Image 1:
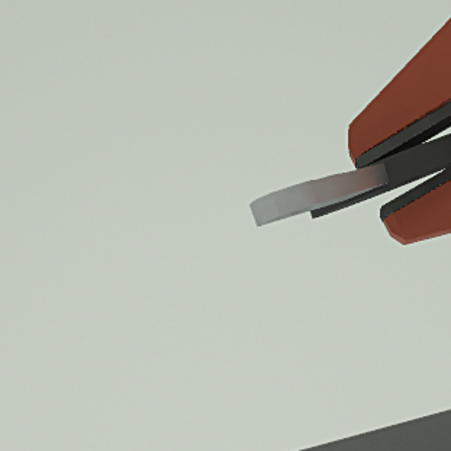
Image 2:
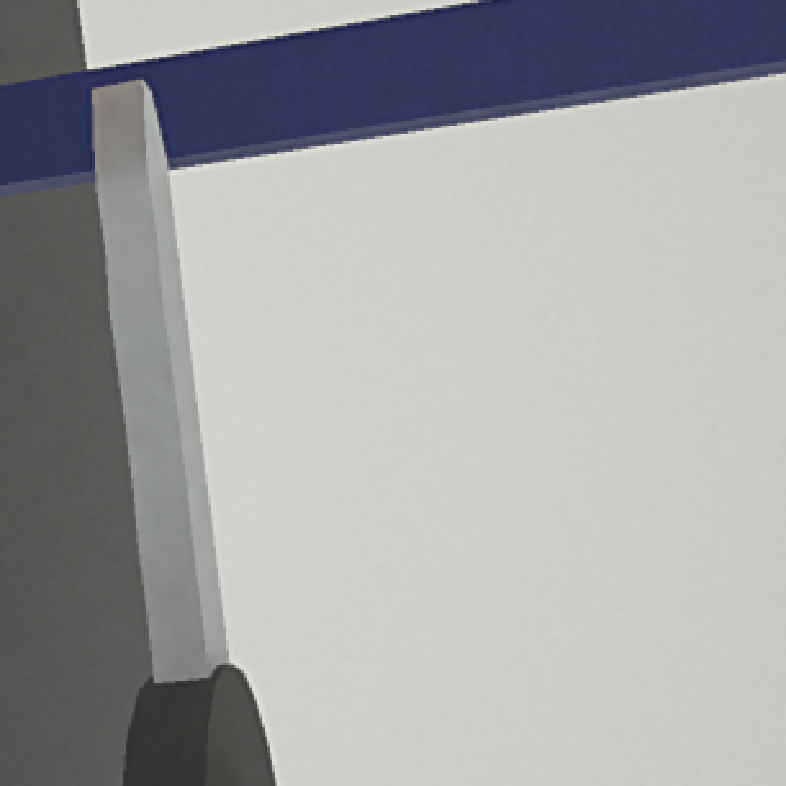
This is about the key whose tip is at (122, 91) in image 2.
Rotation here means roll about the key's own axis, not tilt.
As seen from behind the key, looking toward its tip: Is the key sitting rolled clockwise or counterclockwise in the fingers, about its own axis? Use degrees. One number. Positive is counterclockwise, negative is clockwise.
10.2
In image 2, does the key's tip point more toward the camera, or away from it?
away
